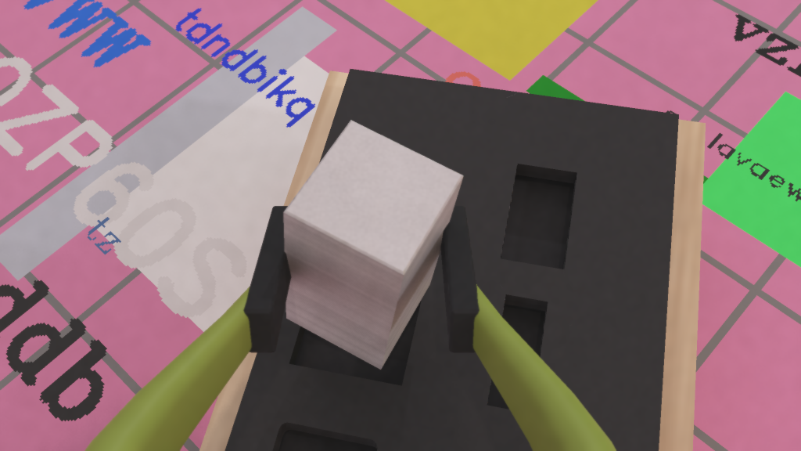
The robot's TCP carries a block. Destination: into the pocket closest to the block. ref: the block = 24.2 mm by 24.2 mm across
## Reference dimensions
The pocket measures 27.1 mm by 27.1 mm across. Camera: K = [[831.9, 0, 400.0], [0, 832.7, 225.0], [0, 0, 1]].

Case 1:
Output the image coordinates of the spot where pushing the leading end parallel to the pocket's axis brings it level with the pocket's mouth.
[363, 321]

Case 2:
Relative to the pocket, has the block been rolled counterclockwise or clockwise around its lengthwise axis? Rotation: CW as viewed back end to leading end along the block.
clockwise

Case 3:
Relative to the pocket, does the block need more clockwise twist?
No.

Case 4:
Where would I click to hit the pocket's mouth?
[358, 322]

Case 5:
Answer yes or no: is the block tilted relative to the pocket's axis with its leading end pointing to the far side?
yes

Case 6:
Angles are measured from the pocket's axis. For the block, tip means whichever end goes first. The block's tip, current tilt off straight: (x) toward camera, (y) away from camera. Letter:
y

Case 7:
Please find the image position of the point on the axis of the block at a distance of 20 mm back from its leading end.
[365, 260]

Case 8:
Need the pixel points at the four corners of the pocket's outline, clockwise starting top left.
[319, 264], [425, 282], [401, 385], [289, 363]

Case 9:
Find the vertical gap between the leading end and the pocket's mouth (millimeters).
10.9

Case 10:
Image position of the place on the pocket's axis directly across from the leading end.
[354, 302]

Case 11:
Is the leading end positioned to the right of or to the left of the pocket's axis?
right

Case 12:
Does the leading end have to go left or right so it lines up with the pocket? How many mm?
1.1 mm left

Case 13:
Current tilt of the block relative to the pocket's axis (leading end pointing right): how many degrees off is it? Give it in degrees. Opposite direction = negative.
-8.2

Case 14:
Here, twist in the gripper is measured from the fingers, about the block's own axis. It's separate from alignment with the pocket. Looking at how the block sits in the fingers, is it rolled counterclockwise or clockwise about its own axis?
clockwise

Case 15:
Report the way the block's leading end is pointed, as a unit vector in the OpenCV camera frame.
[-0.11, 0.50, 0.86]

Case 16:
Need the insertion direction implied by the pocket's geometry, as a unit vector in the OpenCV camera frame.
[0.04, 0.52, 0.85]

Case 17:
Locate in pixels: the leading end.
[359, 301]
